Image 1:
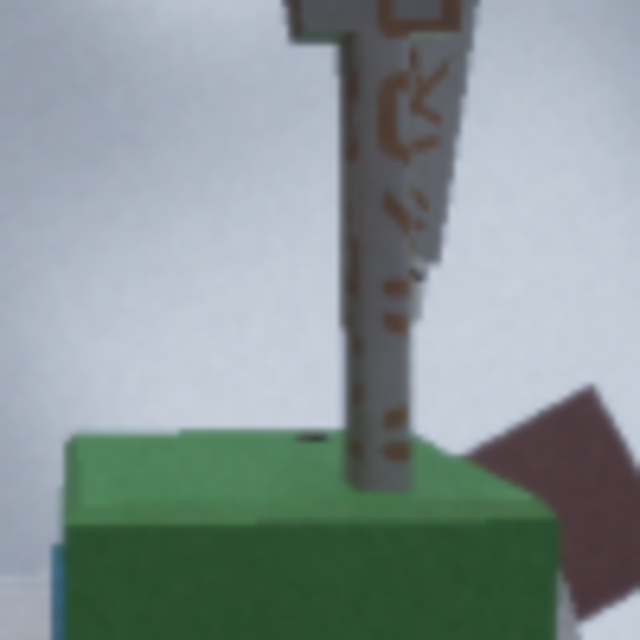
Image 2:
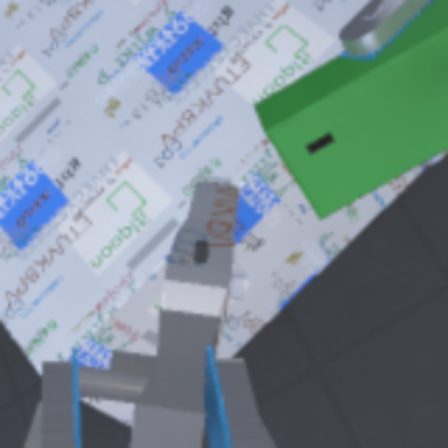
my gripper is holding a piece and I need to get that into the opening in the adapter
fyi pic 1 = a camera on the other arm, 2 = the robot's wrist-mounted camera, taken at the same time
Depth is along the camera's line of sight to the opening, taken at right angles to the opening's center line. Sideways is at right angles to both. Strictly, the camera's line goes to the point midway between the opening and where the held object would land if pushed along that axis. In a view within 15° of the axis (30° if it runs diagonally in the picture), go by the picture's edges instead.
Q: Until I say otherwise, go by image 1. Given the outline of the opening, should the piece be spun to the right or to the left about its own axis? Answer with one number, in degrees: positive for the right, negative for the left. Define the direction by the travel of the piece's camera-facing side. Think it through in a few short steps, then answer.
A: Across its tip, its midline runs from (381, 314) to (403, 316)
Matched to the opening, that would run from (379, 313) to (404, 317)
So it's rolled about 36° to the left
=> 36
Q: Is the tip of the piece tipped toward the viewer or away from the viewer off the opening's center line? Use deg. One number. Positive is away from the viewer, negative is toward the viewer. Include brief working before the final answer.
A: If it were straight, the piece would be seen about 88° from end-on
It's seen about 98° from end-on
Its rear end leans 98 - 88 = 10° away from the viewer, so its tip points toward the viewer
=> -10
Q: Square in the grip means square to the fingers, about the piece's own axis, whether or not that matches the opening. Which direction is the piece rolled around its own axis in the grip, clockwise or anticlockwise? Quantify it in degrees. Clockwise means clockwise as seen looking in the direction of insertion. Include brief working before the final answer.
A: Across its tip, its midline runs from (381, 314) to (403, 316)
Square in the fingers, that would run from (380, 314) to (403, 316)
So it's rolled about 2° clockwise
=> Clockwise, 2°
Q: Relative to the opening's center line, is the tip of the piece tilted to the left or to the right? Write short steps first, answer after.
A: Tip at (392, 315)
10 mm back along its center line: (410, 193)
If it were straight, that would be at (391, 189)
The difference has a component of 20.3 px to the right
At about 12.57 px/mm, that's 20.3 / 12.57 = 1.6 mm
Its rear end leans asin(1.6 / 10) = 9° that way, so its tip points to the left
=> Left
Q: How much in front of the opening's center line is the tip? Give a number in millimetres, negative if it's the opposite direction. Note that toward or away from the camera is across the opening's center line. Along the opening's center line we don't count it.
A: -22.8
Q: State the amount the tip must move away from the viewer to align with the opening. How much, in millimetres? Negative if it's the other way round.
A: -22.8
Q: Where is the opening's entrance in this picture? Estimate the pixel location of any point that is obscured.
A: (312, 436)
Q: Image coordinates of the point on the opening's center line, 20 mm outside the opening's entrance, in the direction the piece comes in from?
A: (309, 153)
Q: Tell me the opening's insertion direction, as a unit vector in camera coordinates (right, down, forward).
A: [0.02, 0.99, 0.15]
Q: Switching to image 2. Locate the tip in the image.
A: (219, 181)
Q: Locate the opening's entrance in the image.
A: (320, 143)
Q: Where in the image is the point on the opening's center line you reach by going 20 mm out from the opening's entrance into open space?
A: (341, 186)
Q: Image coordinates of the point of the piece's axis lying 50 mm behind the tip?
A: (196, 294)
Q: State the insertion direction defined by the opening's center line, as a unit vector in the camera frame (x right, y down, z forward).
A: [-0.02, -0.62, 0.79]
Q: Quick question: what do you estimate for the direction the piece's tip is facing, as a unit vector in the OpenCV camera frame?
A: [0.20, -0.55, 0.81]
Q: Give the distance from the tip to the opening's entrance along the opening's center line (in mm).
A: 7.9 mm
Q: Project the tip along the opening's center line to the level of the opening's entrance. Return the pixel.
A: (214, 164)
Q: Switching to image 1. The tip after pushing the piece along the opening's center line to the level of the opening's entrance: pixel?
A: (393, 415)
